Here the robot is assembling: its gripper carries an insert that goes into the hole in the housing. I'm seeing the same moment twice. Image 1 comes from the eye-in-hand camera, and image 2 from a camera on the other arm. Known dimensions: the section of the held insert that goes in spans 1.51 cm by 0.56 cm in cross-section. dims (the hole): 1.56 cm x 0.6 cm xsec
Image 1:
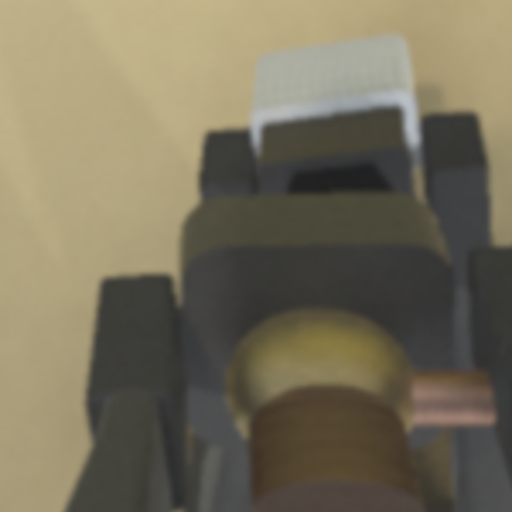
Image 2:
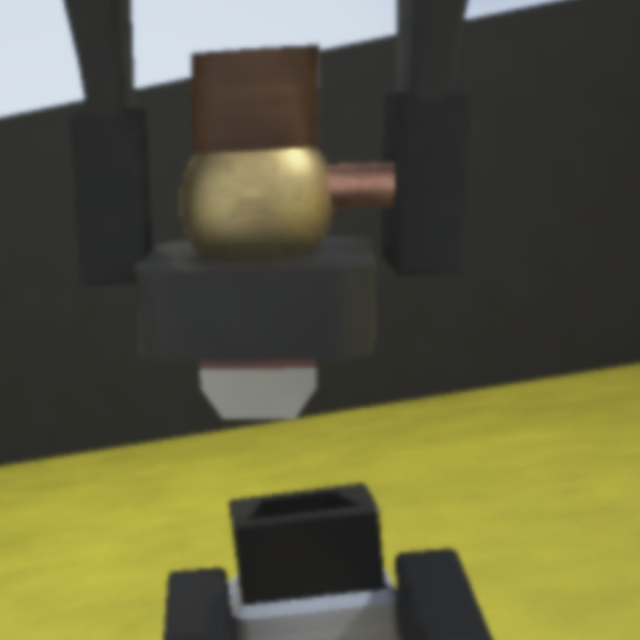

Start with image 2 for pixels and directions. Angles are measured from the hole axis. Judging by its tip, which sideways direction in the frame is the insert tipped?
Left
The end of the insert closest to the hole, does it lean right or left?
It leans left.
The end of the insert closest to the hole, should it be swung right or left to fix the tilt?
It should be swung right.
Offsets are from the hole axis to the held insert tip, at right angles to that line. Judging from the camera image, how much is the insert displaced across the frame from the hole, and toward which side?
4.3 mm toward the left
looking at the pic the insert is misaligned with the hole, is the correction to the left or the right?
to the right
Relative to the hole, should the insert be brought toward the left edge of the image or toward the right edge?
It should be brought toward the right edge.
